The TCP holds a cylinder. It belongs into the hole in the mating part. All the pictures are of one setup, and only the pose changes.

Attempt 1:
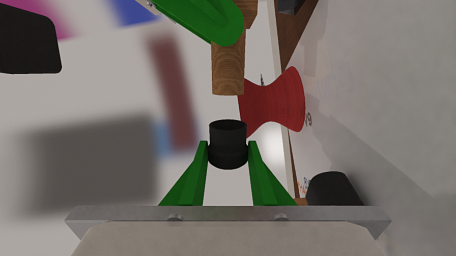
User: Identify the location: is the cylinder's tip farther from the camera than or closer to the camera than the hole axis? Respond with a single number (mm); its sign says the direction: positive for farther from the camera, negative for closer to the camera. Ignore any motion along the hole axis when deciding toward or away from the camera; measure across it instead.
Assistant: 7
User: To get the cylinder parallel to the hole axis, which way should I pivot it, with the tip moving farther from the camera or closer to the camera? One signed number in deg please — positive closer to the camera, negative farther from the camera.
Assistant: -1
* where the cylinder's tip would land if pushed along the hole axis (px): (227, 121)
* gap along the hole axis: 17 mm

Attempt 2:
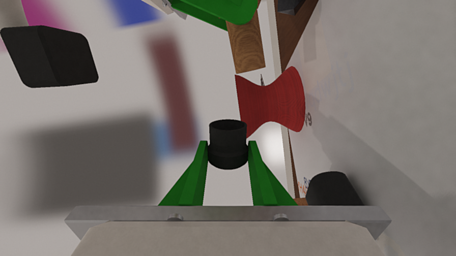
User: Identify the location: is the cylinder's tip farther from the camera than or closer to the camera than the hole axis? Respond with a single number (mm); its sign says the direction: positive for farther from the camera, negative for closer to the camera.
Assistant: 18
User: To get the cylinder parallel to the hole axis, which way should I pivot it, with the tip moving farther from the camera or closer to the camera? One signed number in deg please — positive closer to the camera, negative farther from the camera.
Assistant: -3
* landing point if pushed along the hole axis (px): (248, 116)
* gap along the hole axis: 30 mm

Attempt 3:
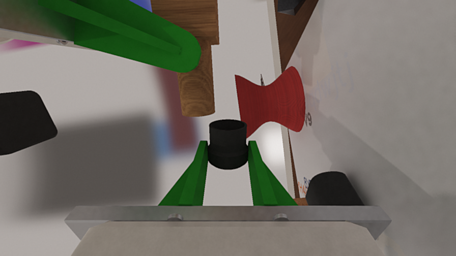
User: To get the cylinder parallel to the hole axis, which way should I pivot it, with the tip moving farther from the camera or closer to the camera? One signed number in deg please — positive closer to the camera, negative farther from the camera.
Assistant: 0
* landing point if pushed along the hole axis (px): (199, 124)
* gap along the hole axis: 7 mm

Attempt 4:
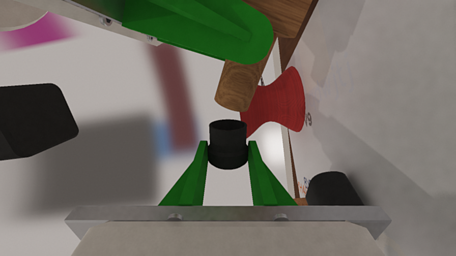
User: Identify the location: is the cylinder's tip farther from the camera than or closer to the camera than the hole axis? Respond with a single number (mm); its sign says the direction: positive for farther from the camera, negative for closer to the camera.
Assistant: -6
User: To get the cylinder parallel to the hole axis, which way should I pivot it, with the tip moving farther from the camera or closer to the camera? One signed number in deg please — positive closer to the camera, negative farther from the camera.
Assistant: 10
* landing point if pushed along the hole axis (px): (231, 127)
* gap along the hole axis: 14 mm

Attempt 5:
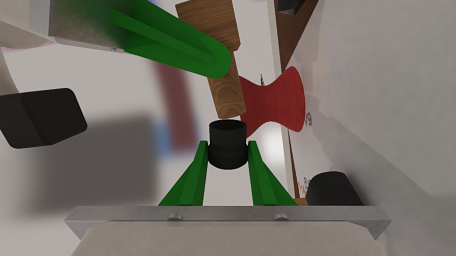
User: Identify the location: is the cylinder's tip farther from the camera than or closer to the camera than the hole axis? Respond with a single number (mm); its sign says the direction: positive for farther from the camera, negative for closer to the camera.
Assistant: 11
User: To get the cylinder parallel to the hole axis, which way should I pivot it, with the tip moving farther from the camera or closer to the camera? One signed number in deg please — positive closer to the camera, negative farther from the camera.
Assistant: 0
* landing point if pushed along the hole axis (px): (232, 119)
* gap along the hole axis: 4 mm

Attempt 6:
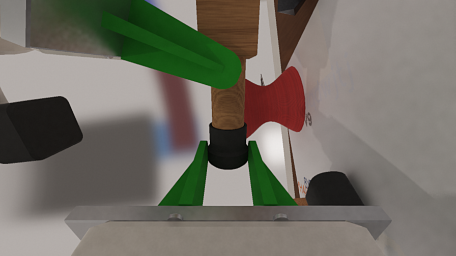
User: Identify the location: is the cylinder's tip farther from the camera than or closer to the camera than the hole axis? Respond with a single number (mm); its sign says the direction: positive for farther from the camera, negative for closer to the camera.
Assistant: 0
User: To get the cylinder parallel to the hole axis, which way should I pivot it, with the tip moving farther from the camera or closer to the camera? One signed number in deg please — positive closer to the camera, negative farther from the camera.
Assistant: 0
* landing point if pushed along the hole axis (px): (228, 124)
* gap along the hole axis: 0 mm

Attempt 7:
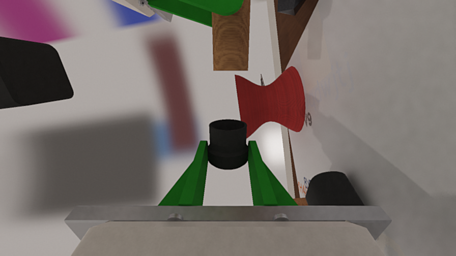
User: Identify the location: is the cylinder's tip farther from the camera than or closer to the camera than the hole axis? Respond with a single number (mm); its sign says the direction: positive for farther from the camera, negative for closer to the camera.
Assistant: 1
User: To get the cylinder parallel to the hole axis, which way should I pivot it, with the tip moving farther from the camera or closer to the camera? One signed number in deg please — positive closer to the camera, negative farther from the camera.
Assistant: -1
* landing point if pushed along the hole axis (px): (230, 123)
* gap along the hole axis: 30 mm
